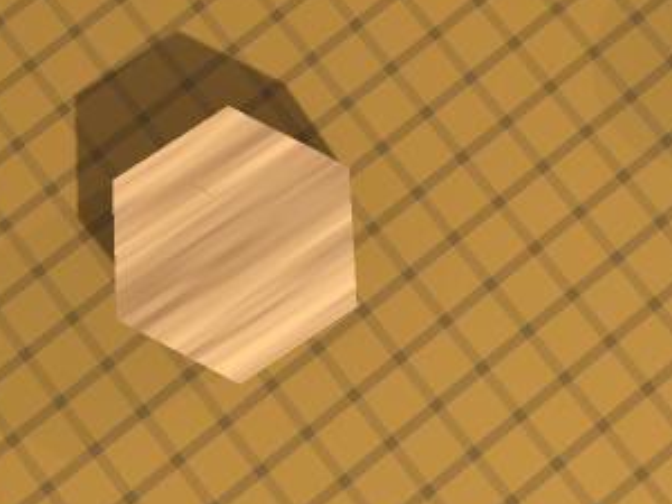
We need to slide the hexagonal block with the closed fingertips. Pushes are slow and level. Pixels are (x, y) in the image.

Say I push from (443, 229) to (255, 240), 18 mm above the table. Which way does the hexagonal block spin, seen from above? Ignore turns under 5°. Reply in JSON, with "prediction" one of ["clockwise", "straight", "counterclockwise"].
{"prediction": "straight"}
